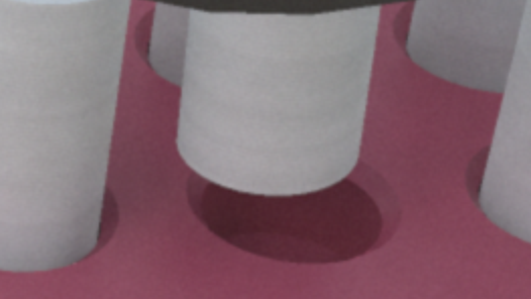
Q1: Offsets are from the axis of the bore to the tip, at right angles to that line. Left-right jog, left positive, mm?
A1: -4 mm
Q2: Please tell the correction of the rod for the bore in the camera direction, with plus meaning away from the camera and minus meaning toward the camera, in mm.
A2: +2 mm
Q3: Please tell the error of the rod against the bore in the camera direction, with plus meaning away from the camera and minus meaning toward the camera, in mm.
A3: -2 mm
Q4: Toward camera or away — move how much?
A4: 2 mm away from the camera.
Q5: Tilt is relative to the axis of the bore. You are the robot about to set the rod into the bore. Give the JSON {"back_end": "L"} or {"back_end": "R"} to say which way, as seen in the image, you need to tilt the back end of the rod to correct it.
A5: {"back_end": "R"}
